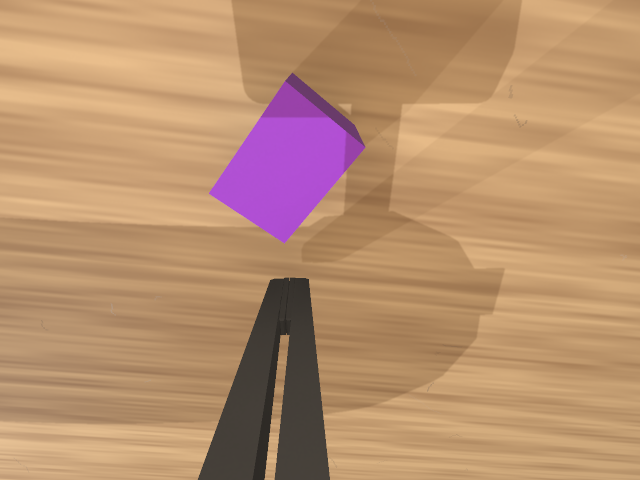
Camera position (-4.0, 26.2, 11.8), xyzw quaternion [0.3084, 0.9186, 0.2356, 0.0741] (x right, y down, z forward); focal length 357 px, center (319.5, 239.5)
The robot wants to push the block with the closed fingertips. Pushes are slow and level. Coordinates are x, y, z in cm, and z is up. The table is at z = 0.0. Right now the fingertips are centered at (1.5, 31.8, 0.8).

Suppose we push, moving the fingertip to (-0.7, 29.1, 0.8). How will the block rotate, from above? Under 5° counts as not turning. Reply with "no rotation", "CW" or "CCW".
no rotation
